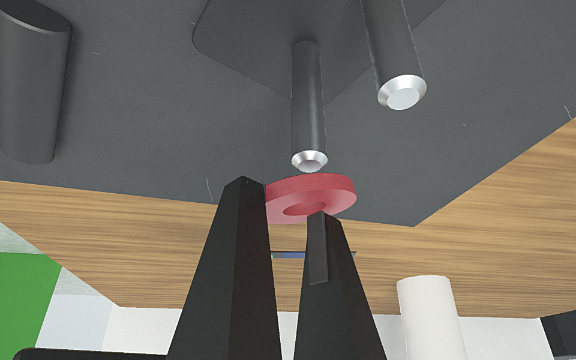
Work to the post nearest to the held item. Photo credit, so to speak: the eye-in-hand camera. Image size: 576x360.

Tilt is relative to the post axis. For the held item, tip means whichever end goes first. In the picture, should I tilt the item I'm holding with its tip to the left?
No
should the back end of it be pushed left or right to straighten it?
left
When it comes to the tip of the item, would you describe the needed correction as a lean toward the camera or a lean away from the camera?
Away
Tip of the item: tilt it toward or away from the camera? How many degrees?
Away, 10°
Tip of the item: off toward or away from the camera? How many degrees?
Toward, 10°
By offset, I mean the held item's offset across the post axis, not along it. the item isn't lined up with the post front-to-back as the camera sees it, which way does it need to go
back, away from the camera
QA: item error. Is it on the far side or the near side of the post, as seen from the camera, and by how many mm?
Near side, 1 mm
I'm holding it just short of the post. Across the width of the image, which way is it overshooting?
To the left.
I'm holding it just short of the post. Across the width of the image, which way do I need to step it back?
To the right.
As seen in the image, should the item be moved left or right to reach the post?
Right
